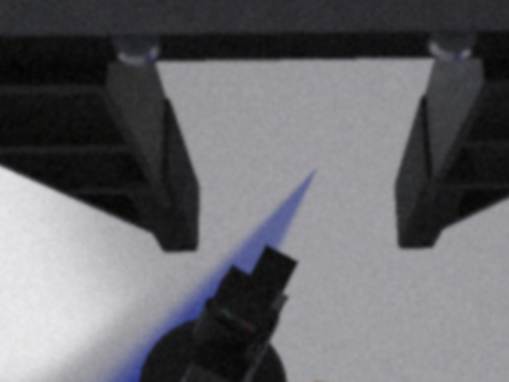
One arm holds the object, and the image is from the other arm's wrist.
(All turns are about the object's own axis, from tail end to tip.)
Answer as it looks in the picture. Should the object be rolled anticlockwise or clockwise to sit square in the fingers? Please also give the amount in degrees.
Anticlockwise, 5.0 degrees

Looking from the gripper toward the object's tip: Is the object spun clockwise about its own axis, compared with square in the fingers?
No
